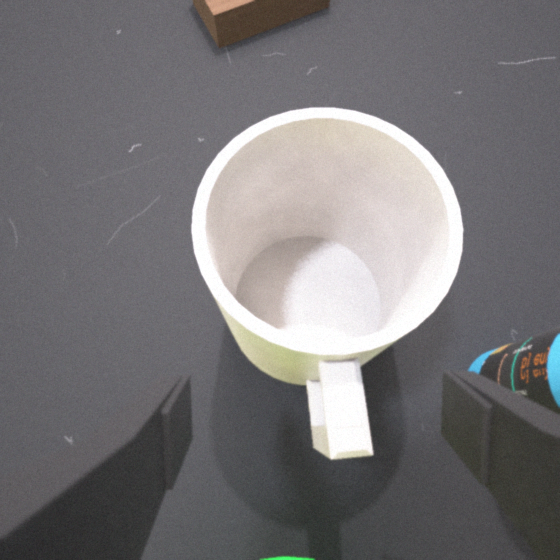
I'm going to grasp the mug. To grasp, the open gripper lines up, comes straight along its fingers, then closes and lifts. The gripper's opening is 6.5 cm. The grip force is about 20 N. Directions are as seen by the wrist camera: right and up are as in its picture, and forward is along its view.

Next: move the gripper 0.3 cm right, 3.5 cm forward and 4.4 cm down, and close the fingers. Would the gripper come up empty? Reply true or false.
true
